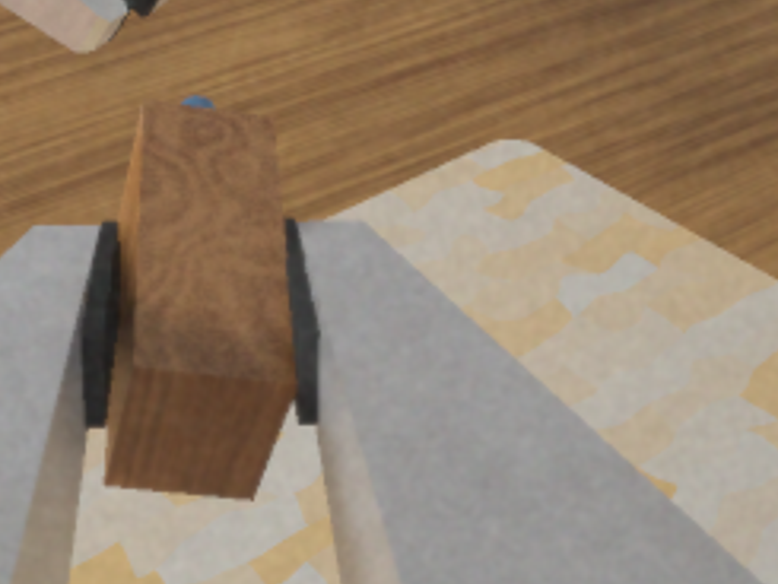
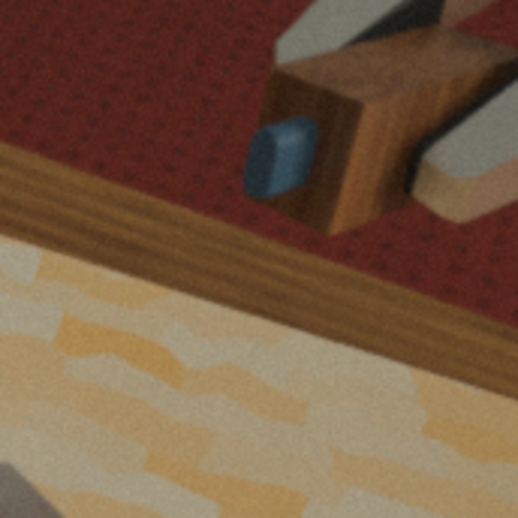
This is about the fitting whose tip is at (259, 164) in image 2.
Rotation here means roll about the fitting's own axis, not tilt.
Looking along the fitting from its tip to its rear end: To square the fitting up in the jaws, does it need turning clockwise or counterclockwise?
Clockwise
